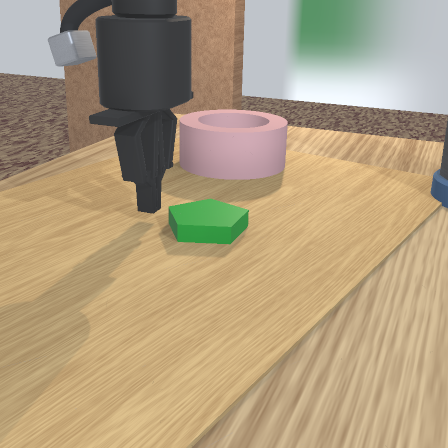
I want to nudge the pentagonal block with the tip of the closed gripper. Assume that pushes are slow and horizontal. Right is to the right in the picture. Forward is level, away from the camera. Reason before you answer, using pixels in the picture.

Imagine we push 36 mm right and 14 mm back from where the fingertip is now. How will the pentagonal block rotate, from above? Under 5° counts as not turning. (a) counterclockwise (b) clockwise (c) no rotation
Center of mass: (207, 221)
Path: (149, 209) to (192, 216)
The line of the push goes through the center of mass.
That leaves almost no lever to turn it.
Answer: c
